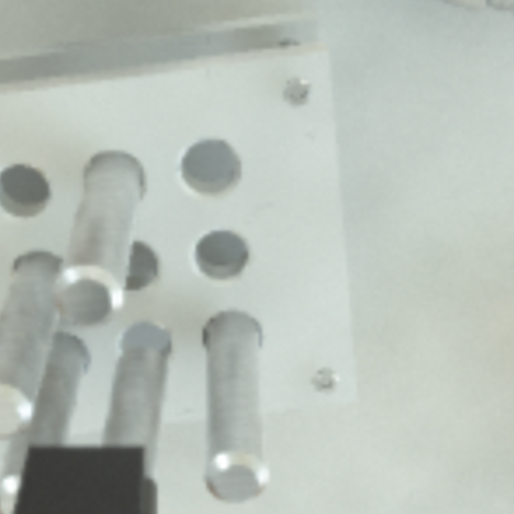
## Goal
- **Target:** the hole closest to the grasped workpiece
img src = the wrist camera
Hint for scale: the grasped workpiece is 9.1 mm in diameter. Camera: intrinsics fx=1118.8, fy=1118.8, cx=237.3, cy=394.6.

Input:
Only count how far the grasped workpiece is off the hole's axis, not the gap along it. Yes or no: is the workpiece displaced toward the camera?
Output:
Yes

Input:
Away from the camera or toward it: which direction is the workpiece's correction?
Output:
Away from the camera.

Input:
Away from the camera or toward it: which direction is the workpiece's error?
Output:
Toward the camera.
